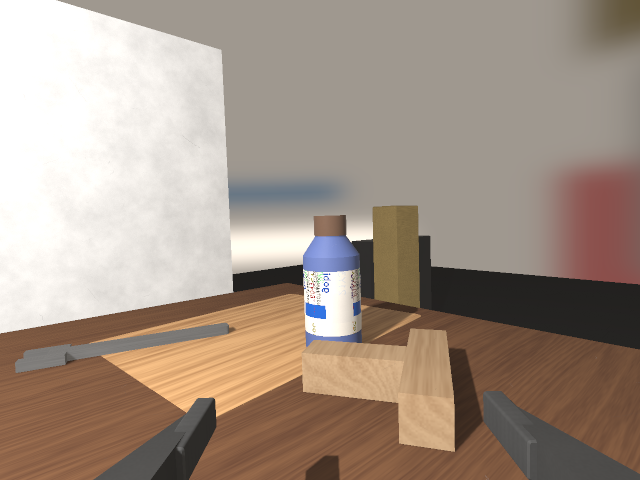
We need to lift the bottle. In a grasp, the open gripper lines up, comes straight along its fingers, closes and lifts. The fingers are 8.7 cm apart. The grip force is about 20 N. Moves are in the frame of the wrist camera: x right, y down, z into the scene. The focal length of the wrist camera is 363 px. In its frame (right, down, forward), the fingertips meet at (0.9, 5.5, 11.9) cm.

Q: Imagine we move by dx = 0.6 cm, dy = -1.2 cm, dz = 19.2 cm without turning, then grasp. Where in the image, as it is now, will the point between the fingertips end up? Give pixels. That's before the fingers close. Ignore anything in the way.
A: (337, 290)

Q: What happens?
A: It's held firmly, and lifts cleanly.

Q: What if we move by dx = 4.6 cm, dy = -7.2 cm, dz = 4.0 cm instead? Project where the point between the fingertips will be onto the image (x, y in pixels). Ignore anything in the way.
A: (445, 203)

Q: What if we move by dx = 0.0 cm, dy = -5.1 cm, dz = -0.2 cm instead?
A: (349, 254)
